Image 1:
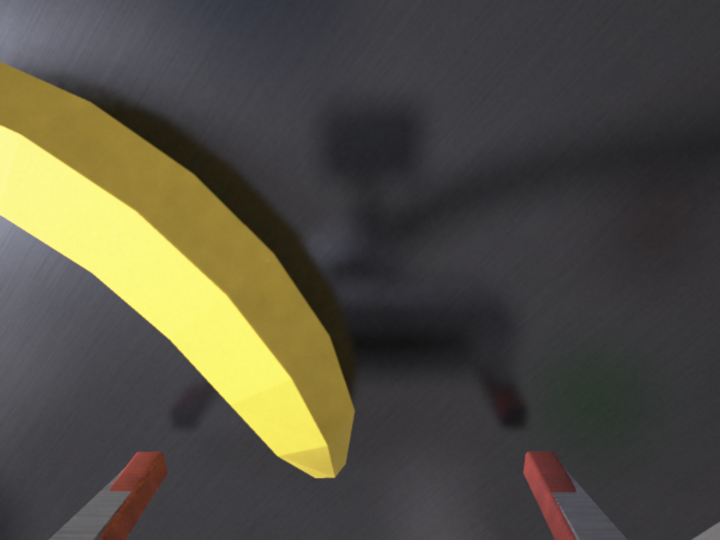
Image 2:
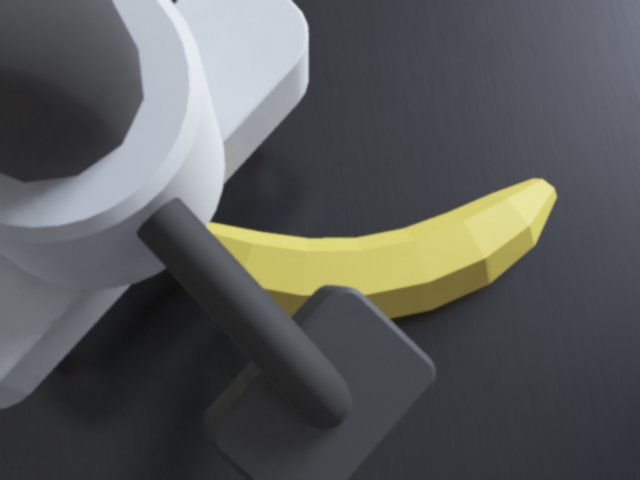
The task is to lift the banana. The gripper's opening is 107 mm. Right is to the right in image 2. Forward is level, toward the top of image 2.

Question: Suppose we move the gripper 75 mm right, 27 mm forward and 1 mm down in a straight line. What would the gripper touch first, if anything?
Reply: The banana
